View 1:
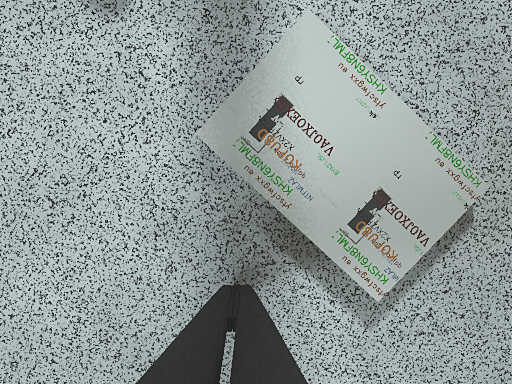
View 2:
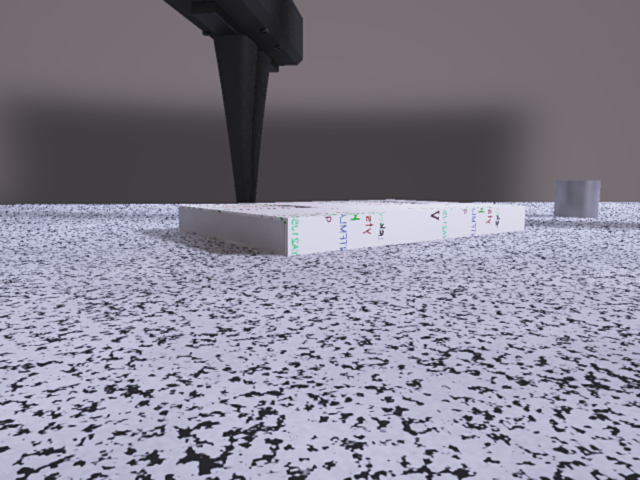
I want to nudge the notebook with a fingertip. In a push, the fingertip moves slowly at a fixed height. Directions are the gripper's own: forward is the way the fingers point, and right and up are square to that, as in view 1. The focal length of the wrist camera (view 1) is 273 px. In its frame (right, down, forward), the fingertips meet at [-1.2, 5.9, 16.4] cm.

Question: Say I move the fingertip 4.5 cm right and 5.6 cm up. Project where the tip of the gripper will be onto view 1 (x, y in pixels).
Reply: [310, 195]

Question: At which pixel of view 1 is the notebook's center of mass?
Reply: [341, 161]

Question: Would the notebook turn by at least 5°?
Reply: No.

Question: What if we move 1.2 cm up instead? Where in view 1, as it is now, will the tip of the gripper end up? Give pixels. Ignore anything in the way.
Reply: [236, 269]

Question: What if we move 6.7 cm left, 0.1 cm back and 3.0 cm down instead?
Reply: [125, 341]
